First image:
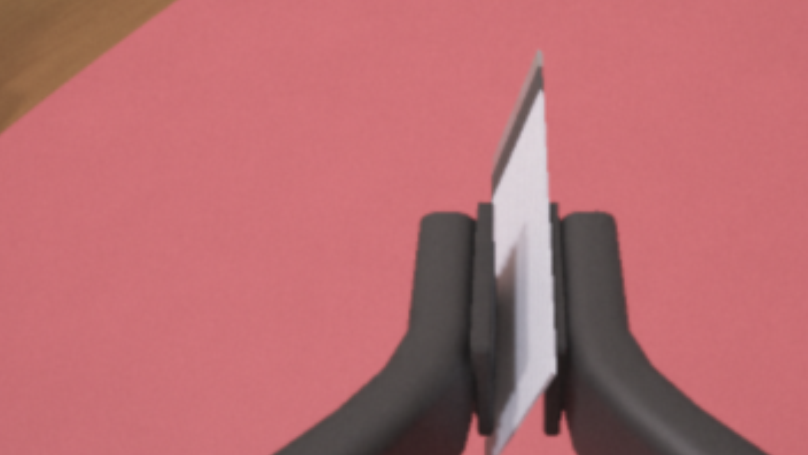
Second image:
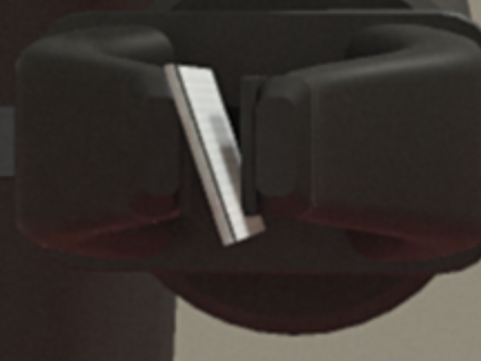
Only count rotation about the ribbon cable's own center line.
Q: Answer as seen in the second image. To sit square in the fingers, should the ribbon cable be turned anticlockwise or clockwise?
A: clockwise
